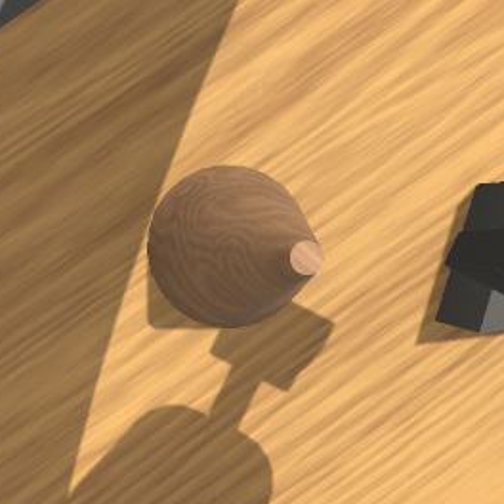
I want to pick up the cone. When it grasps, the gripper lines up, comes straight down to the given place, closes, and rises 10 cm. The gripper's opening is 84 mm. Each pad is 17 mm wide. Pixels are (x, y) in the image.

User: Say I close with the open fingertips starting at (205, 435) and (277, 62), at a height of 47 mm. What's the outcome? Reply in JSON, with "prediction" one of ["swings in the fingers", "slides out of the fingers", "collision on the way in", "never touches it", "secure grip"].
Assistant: {"prediction": "secure grip"}
